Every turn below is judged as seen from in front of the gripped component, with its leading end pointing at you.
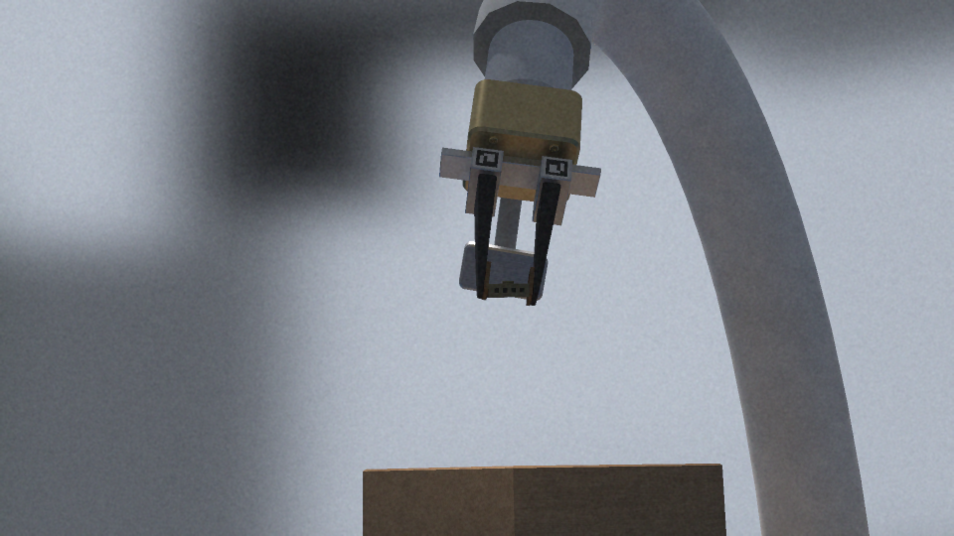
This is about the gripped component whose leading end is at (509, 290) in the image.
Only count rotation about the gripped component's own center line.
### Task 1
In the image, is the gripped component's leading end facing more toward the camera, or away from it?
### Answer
toward
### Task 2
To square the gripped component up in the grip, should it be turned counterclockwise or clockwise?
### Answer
clockwise
